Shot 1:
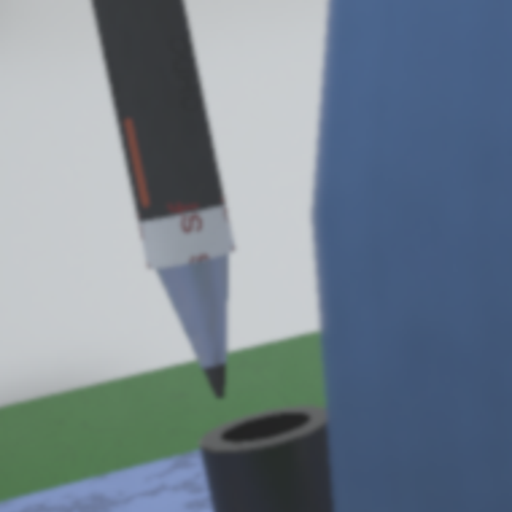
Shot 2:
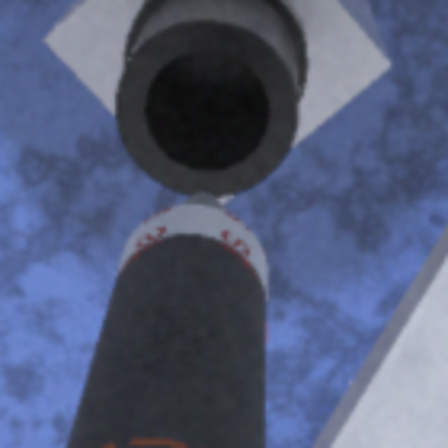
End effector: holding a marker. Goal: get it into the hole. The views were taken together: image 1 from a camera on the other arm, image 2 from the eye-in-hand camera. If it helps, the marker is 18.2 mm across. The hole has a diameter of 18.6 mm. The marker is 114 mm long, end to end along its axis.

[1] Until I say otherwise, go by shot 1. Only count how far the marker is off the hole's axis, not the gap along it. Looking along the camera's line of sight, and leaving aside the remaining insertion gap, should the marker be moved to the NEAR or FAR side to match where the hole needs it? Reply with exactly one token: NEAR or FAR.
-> NEAR

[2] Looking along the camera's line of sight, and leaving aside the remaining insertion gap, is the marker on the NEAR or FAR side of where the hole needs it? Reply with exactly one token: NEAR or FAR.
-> FAR

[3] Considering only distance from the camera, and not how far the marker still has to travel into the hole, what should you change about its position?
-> Move it closer to the camera

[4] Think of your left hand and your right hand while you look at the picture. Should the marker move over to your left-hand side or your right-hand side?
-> It should move over to the right-hand side.
